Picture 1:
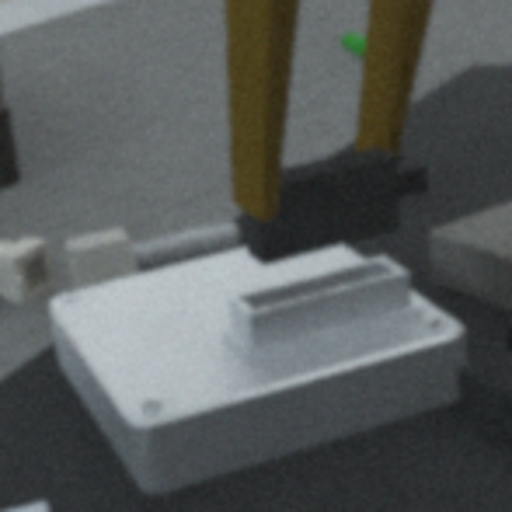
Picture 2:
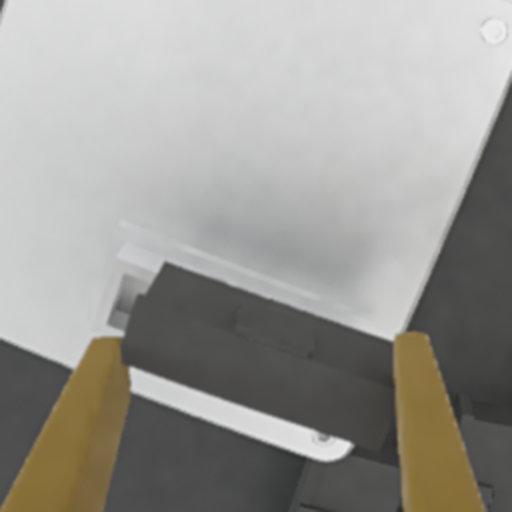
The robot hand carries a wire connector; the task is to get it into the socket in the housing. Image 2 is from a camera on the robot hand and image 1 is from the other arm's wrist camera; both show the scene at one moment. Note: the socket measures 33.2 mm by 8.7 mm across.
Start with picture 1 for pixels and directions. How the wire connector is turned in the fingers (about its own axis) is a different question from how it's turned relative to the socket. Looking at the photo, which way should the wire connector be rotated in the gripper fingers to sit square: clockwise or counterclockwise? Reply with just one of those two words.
counterclockwise
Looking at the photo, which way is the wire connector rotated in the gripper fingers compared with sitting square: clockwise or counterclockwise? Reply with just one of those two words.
clockwise
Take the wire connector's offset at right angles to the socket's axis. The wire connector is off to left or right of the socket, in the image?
Right
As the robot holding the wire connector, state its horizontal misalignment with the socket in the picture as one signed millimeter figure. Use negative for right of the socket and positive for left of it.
-2.3 mm
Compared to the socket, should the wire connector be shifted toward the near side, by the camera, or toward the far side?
Toward the near side, 8.3 mm.
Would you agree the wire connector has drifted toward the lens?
No
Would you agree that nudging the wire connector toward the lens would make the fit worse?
No
